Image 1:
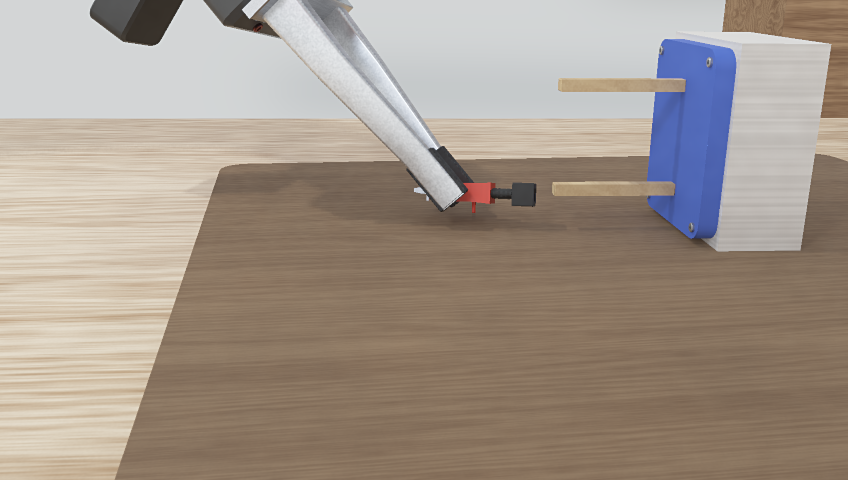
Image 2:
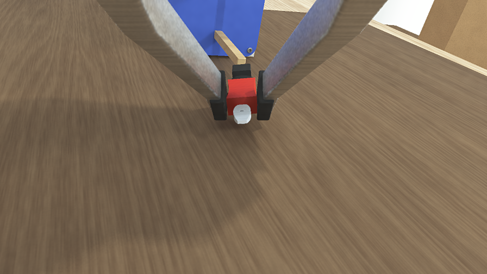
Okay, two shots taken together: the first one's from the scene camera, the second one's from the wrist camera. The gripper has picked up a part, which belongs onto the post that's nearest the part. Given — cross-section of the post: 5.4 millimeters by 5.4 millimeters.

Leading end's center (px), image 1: (534,195)
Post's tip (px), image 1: (553,189)
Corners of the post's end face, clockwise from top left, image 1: (552,183), (554,185), (553,194), (551,192)
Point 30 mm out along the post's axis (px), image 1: (487,189)
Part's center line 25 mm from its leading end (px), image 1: (480,192)
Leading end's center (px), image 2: (242,72)
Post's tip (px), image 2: (241,62)
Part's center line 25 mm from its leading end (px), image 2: (242,91)
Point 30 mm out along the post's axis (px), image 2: (258,83)
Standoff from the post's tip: 7.8 mm
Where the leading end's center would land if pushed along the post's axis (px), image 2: (238,67)
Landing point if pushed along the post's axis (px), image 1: (551,194)
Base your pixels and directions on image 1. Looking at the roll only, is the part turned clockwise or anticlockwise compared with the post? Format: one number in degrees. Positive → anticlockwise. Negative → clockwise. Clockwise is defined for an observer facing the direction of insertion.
14.0
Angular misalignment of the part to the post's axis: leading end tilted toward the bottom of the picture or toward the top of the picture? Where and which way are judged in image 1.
Down
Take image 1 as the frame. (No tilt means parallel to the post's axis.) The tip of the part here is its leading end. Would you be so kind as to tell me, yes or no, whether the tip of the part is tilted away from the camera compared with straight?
No
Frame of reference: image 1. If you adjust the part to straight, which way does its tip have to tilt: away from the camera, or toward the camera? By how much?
Away from the camera, 18.0 degrees
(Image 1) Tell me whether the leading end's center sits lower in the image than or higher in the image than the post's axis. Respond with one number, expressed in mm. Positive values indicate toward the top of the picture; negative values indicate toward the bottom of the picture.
-2.7
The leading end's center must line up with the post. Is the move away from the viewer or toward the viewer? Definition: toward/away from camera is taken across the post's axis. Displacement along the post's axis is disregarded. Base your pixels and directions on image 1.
Toward
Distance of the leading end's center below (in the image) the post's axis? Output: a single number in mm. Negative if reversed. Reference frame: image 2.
2.9
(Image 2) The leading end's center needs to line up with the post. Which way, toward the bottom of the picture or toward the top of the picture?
Up
